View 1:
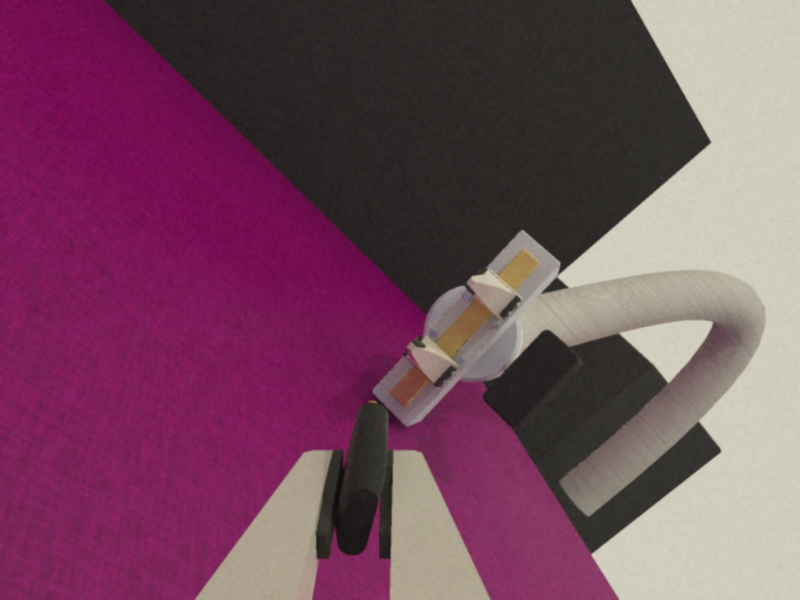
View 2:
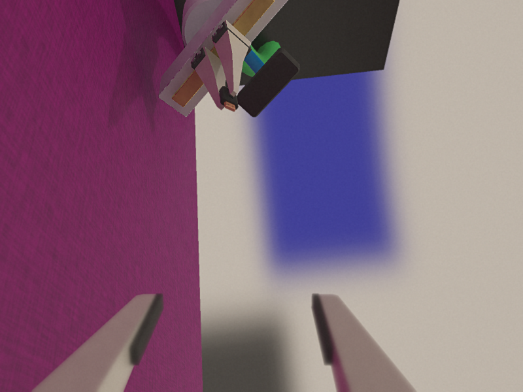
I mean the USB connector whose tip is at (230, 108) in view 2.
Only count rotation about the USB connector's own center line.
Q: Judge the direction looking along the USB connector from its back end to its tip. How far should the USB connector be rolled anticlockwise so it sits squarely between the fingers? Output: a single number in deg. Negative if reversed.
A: 14
